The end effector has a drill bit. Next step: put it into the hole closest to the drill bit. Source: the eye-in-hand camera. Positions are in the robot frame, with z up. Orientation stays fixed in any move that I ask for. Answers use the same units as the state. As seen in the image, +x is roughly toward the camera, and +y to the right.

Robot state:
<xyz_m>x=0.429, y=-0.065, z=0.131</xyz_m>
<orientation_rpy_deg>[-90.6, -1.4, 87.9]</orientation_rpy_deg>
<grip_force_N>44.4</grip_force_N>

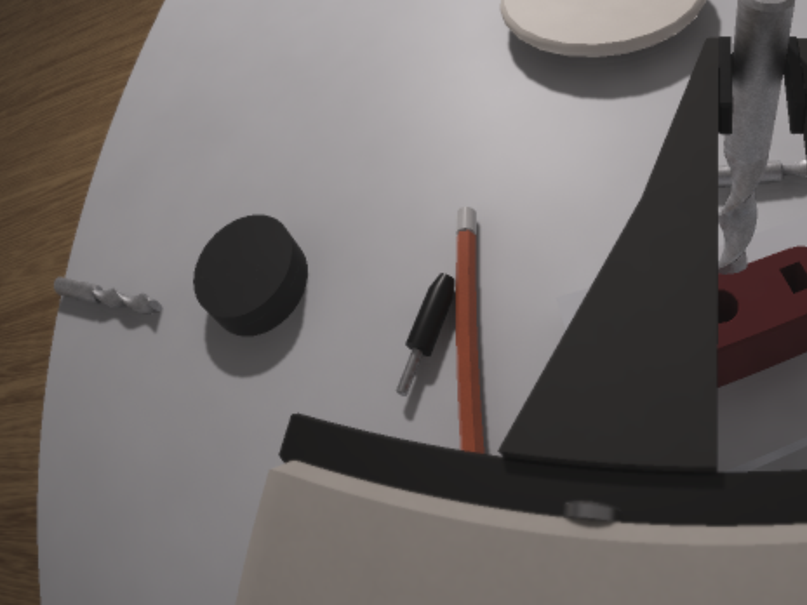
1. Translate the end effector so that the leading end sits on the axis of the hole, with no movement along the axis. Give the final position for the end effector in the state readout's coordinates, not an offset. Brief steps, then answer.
Now at x=0.429, y=-0.065, z=0.131
Move by x=-0.003, y=-0.002, z=0.000
x: 0.429 - 0.003 = 0.426
y: -0.065 - 0.002 = -0.067
z: 0.131 + 0.000 = 0.131
Final answer: x=0.426, y=-0.067, z=0.131

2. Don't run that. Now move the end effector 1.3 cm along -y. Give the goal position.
x=0.429, y=-0.078, z=0.131
